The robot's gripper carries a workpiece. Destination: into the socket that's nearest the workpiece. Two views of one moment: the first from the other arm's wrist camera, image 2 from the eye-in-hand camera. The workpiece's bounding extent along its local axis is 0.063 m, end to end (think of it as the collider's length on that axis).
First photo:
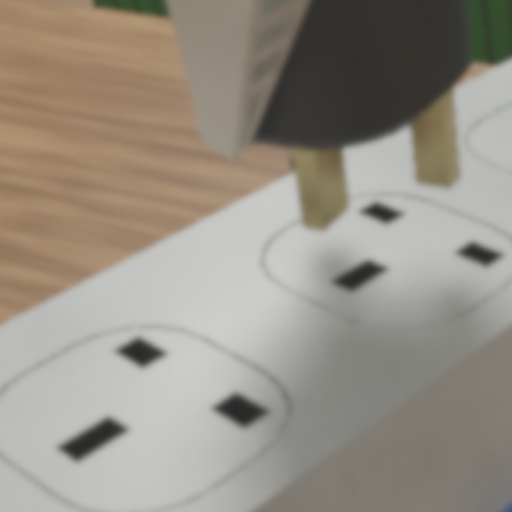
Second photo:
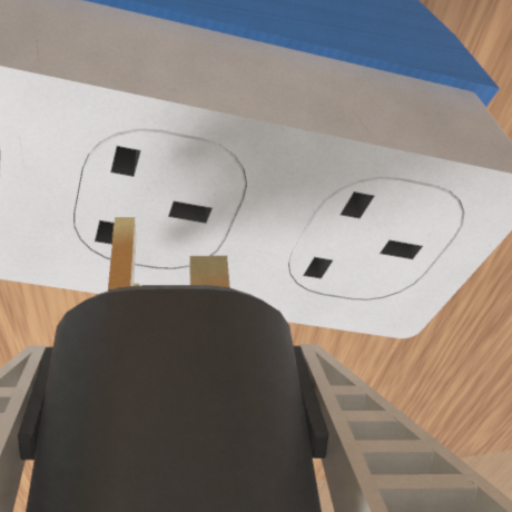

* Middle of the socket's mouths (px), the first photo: (391, 255)
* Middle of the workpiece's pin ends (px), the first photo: (350, 199)
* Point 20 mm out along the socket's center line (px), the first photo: (385, 148)
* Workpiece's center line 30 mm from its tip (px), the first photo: (329, 22)
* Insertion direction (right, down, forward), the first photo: [0.03, 0.87, 0.50]
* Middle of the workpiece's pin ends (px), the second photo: (173, 259)
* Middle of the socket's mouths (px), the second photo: (157, 206)
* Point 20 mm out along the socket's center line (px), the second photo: (156, 276)
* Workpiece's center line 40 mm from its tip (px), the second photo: (173, 453)
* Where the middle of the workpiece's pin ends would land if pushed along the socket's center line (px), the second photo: (172, 222)
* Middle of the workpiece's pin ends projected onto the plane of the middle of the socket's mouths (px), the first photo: (354, 259)
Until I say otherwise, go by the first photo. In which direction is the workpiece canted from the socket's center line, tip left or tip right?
Right
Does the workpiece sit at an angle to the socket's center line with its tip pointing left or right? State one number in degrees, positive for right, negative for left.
3
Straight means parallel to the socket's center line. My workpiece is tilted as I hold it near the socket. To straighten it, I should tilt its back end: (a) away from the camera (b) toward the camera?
b
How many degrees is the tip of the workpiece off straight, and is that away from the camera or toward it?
2°, toward the camera
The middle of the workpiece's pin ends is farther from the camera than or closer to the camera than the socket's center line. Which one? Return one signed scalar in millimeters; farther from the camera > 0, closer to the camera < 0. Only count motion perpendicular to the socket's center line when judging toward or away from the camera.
0
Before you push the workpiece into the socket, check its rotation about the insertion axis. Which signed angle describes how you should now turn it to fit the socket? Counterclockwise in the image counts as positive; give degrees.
-14°
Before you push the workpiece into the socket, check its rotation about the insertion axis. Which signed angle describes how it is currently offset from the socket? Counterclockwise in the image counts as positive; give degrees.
+14°
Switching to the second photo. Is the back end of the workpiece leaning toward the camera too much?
No
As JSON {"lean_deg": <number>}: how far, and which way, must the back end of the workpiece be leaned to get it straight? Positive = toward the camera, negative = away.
{"lean_deg": 3}
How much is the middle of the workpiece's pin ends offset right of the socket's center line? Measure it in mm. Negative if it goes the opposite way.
3
